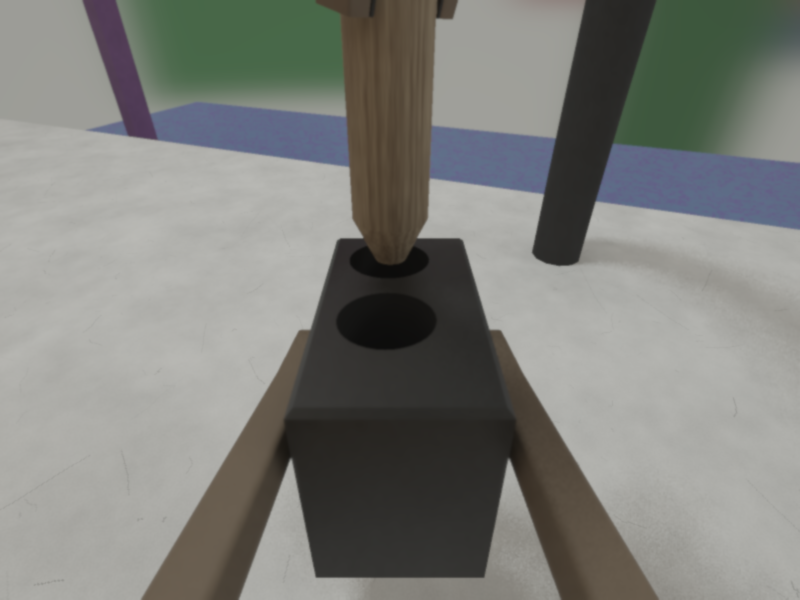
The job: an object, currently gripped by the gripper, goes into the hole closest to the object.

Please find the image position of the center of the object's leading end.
x=390, y=257

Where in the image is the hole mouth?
x=389, y=259

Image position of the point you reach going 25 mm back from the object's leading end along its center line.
x=389, y=180

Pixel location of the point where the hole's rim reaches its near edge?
x=389, y=278

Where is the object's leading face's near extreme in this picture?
x=390, y=264

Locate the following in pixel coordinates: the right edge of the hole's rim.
x=429, y=258

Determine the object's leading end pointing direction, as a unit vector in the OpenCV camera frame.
[0.00, 0.85, 0.53]

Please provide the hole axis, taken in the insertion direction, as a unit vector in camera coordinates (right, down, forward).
[0.00, 0.85, 0.53]

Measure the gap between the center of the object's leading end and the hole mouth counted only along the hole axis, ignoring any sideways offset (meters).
0.0002

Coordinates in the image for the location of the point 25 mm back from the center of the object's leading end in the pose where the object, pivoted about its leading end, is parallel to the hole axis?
x=389, y=180

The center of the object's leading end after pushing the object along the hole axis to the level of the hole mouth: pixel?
x=390, y=257

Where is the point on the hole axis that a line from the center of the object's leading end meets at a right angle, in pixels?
x=389, y=258

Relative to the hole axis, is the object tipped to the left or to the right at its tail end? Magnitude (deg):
0 deg

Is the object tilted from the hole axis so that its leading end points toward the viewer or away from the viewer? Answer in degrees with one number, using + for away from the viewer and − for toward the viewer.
0
